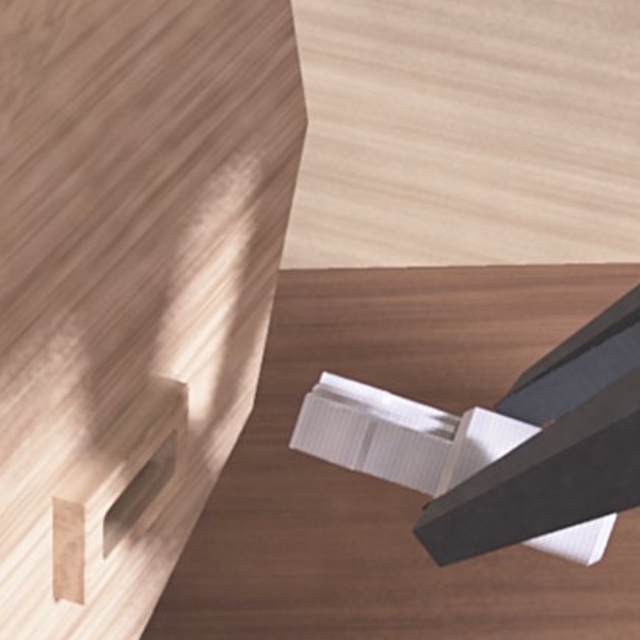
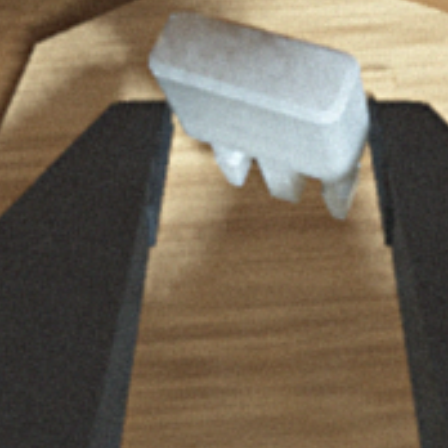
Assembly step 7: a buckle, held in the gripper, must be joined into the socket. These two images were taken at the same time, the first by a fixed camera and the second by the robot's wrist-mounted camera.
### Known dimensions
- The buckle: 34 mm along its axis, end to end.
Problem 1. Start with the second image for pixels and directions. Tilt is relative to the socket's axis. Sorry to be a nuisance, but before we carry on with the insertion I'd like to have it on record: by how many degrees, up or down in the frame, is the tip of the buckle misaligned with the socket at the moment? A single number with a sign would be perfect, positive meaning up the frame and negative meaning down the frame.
-10°
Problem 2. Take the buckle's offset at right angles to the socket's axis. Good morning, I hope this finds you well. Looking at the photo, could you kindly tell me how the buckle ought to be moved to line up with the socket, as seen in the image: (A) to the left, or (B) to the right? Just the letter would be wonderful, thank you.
B
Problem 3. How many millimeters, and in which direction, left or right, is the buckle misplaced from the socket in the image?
3.7 mm, left
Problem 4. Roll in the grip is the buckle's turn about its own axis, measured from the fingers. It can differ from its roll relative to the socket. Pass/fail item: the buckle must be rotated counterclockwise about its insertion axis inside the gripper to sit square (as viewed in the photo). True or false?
True
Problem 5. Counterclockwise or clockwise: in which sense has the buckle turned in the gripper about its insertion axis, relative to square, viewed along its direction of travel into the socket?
Clockwise
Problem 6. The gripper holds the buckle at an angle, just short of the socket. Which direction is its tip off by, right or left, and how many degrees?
Right, 9 degrees
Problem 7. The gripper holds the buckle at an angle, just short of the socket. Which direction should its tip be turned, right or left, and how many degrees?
Left, 9 degrees
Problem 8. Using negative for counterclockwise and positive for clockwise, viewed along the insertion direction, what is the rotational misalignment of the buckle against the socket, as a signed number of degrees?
+25°
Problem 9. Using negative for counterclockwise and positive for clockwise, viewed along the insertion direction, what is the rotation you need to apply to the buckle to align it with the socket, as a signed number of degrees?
-25°
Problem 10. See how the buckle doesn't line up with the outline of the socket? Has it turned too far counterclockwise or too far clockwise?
clockwise
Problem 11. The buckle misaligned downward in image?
Yes
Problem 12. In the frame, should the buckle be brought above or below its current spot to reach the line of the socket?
Above
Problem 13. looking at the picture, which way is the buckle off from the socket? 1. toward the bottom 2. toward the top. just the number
1
